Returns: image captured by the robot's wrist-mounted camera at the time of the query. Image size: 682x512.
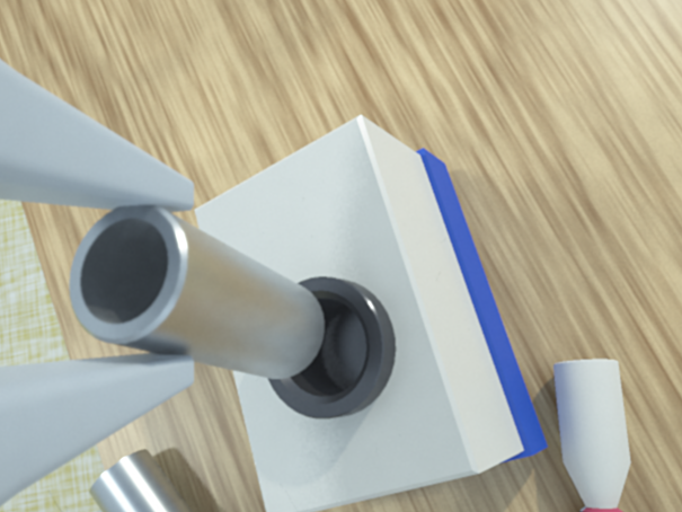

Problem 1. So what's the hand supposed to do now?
Tilt the gripped pipe's back end 8° toward the bottom of the picture and 8° further from the camera, pivoting on its tip. Move the gripped pipe 4 mm toward the bottom of the picture and 2 mm nearer to the camera. Then guide it straight in.

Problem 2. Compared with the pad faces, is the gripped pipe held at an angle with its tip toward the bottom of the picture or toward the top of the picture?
Down
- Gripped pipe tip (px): x=278, y=329
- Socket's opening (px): x=318, y=346
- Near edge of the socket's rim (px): x=362, y=349
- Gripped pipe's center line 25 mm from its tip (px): x=230, y=311
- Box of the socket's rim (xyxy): [277, 297, 362, 396]
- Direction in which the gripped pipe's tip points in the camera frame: [0.41, 0.23, 0.88]
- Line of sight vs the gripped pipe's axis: 28°
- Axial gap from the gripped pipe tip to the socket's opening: 18 mm
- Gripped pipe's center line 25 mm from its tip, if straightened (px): x=216, y=325
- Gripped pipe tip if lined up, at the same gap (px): x=282, y=346
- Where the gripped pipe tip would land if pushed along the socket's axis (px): x=314, y=331
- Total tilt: 11°
